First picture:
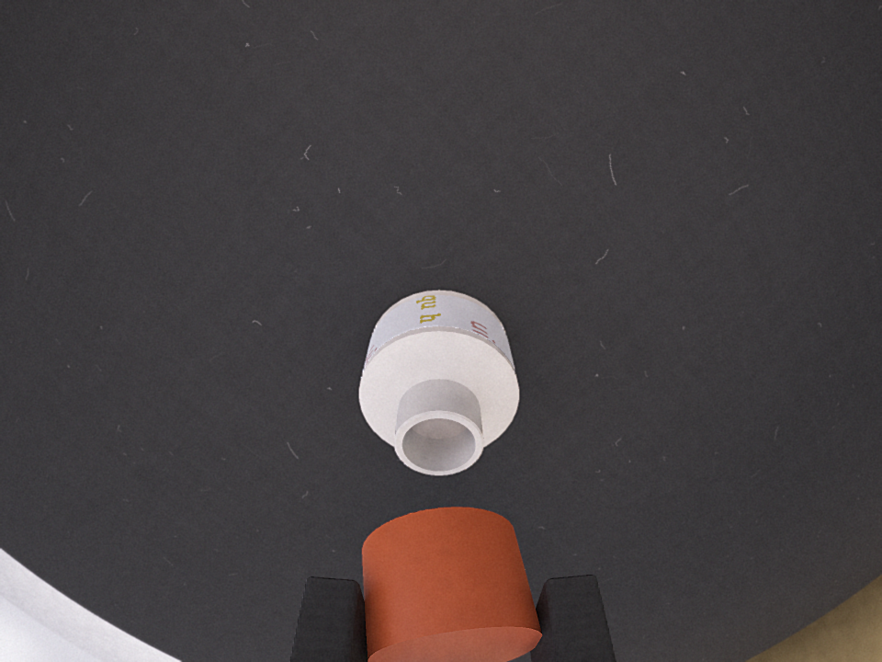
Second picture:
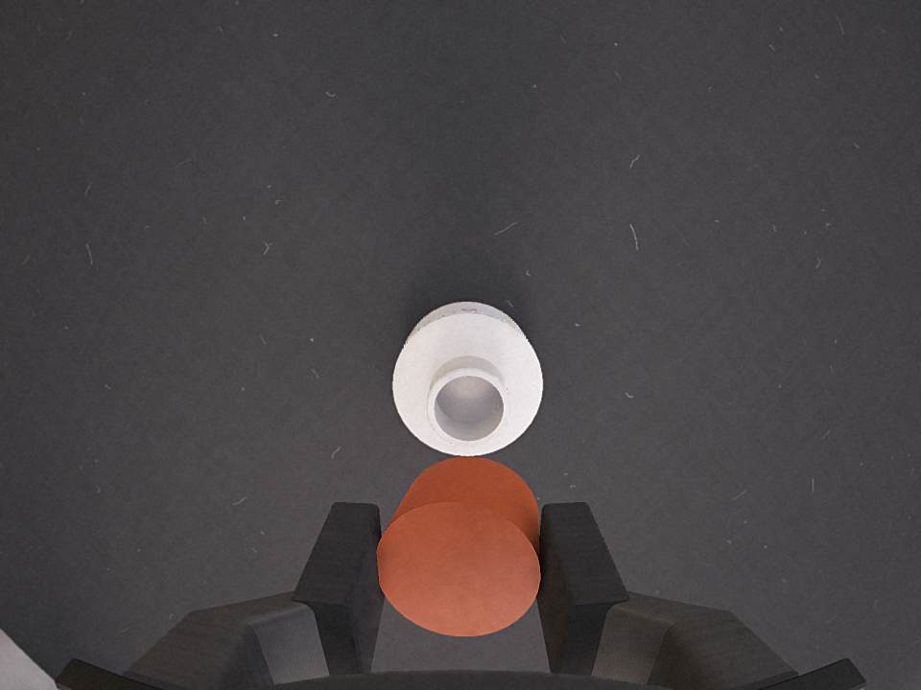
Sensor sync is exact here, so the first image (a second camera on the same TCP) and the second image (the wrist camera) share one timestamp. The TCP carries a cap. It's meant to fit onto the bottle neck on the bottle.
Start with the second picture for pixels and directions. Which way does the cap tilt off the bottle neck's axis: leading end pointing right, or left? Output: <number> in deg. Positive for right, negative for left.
7.3
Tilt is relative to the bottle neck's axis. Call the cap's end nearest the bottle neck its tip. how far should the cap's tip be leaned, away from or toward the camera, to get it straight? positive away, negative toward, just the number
-5.8°
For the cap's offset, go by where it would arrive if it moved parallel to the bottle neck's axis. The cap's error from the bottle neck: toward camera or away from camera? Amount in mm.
Away from camera, 11 mm.
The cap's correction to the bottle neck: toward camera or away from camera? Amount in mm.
Toward camera, 11 mm.
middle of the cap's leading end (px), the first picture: (439, 547)
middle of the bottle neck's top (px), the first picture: (438, 446)
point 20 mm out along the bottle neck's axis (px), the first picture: (438, 499)
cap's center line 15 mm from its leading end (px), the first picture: (449, 613)
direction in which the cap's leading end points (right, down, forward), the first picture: [-0.13, -0.57, 0.81]
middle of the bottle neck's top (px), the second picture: (468, 409)
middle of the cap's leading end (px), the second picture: (470, 518)
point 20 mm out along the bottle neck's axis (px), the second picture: (470, 435)
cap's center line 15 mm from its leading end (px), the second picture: (462, 552)
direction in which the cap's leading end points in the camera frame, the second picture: [0.13, -0.13, 0.98]
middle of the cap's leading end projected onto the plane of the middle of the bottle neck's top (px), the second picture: (468, 443)
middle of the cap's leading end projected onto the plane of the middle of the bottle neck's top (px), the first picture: (439, 415)
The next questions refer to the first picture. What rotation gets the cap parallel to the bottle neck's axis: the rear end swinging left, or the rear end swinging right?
left
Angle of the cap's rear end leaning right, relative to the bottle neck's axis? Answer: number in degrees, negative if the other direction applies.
7.6
